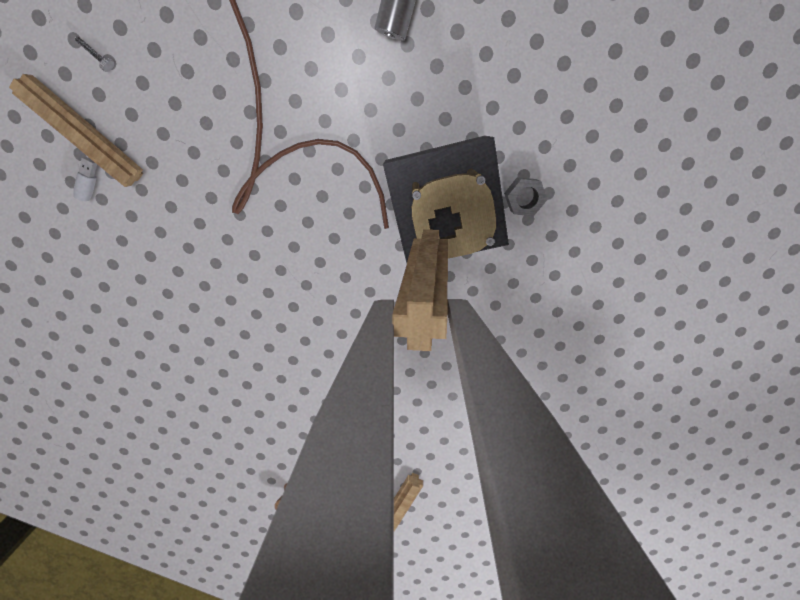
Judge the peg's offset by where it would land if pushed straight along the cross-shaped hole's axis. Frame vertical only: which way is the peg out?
Toward the bottom

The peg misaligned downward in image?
Yes

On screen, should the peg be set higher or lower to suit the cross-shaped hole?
higher

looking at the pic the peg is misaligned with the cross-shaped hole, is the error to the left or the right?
to the left

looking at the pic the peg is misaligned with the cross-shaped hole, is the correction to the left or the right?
to the right

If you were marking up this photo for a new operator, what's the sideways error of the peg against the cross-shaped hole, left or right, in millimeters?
Left, 11.1 mm

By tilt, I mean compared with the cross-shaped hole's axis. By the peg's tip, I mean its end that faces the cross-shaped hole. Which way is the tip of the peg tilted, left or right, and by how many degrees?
Right, 5.1 degrees

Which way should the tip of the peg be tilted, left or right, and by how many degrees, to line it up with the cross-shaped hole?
Left, 5.1 degrees

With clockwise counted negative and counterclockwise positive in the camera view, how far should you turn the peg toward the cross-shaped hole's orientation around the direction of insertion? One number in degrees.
+13.0°

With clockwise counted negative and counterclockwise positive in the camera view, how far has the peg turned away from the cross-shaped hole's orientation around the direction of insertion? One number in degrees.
-13.0°
